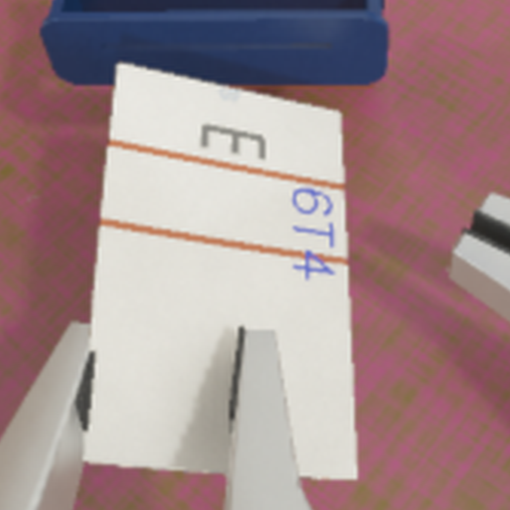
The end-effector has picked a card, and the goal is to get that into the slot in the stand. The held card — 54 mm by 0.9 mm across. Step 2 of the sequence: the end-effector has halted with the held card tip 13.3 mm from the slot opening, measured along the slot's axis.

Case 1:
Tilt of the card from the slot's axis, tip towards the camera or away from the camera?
Towards
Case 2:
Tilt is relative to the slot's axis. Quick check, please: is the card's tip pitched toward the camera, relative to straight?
Yes
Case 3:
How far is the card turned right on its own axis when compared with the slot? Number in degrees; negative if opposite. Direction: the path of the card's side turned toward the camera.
25
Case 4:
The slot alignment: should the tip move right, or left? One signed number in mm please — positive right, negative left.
-5
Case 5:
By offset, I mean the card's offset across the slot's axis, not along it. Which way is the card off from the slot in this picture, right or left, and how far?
Right, 5 mm
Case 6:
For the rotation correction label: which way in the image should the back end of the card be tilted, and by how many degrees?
Left, 2°
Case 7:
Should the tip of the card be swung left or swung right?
It should be swung right.
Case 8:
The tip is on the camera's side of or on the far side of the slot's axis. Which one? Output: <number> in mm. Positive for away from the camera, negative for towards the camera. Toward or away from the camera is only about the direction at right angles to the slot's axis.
-1
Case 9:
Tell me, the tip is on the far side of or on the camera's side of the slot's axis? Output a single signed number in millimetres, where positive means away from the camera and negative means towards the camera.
-1
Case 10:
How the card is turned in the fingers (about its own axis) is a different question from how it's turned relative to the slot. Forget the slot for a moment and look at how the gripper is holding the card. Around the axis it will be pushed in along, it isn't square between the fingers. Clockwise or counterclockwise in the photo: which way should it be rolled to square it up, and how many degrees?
counterclockwise, 25 degrees
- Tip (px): [232, 89]
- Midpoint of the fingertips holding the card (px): [174, 348]
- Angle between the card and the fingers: 31°
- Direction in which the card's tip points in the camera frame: [-0.03, -0.82, 0.57]
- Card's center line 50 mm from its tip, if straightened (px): [217, 290]
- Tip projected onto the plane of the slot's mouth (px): [236, 44]
